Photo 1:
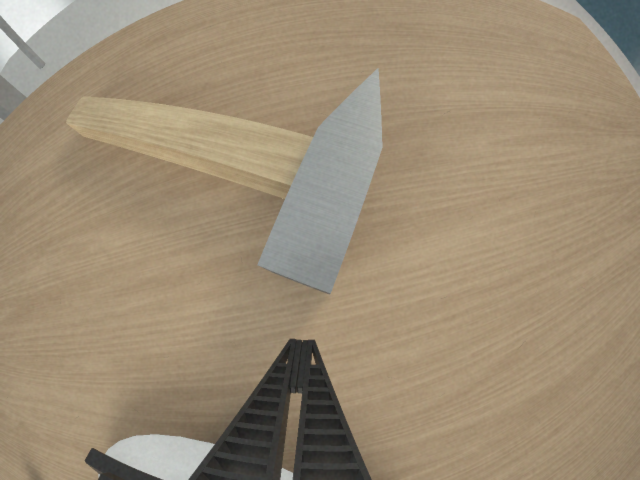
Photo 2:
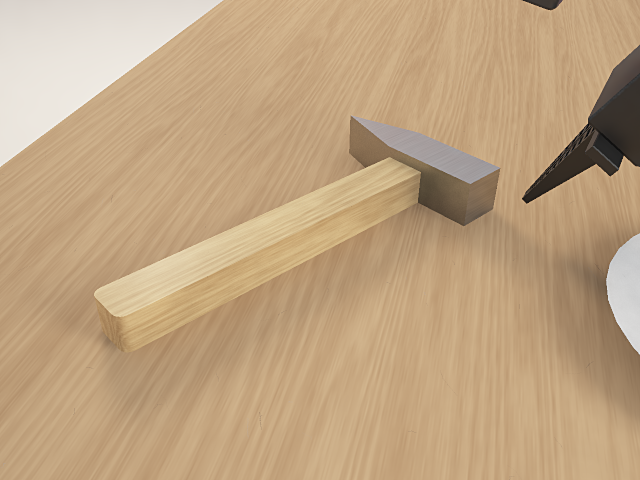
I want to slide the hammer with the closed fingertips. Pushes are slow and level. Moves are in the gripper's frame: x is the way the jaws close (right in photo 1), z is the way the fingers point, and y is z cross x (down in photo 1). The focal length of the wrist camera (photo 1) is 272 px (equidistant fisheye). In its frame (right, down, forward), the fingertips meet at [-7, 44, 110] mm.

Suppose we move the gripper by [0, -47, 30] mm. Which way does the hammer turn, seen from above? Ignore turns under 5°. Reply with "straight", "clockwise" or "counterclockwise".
straight
